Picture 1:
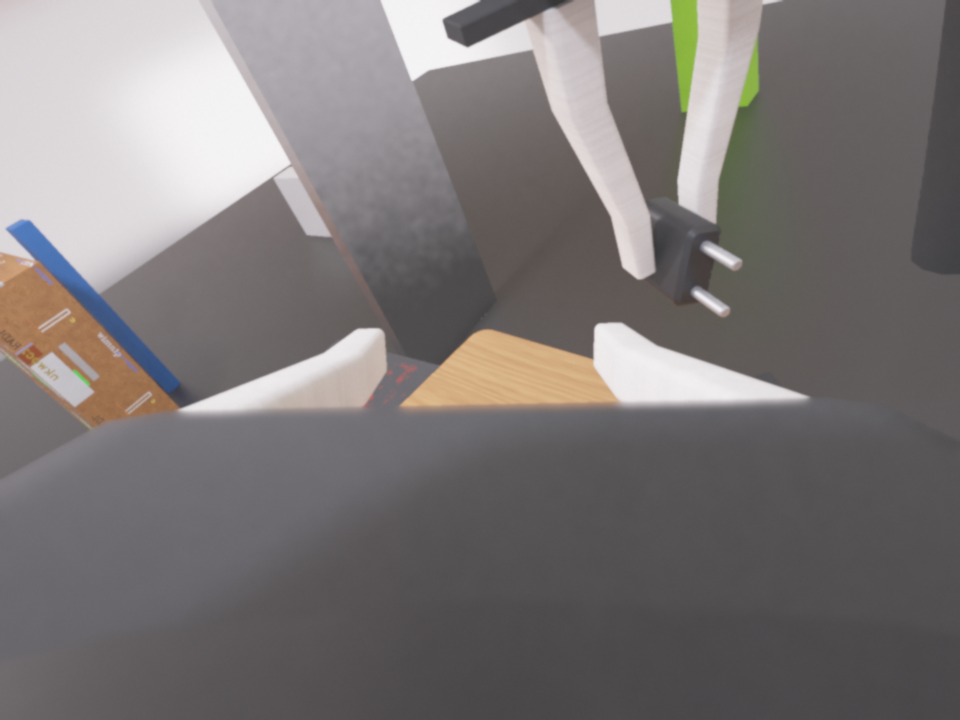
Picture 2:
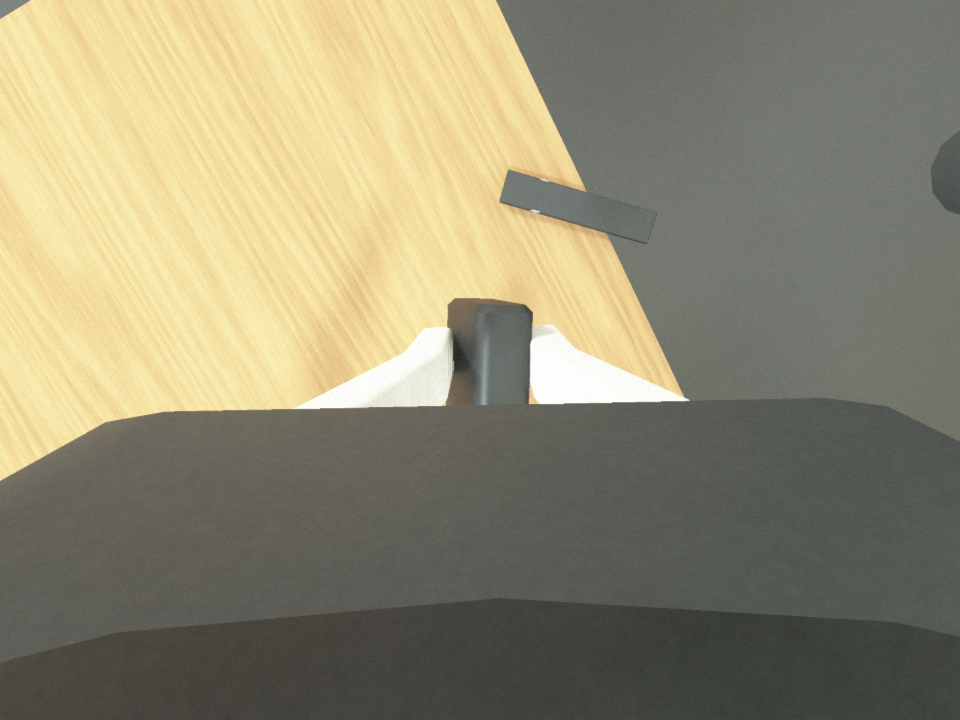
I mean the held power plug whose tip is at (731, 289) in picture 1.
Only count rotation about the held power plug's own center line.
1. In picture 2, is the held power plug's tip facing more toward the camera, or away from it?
away

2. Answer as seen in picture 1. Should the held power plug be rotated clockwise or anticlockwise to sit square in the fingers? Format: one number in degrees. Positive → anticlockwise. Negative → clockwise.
19

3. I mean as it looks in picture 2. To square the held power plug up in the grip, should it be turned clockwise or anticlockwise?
clockwise
